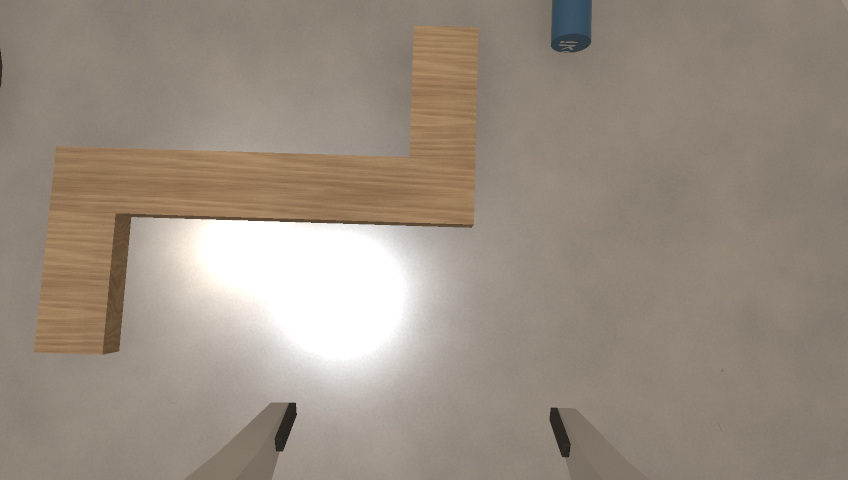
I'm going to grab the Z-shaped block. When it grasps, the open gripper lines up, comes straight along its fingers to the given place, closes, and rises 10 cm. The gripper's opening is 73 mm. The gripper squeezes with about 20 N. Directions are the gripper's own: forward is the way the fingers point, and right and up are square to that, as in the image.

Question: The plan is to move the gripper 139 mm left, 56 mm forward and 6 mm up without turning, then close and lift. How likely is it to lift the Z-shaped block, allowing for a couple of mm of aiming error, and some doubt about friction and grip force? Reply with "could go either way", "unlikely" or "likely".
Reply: could go either way
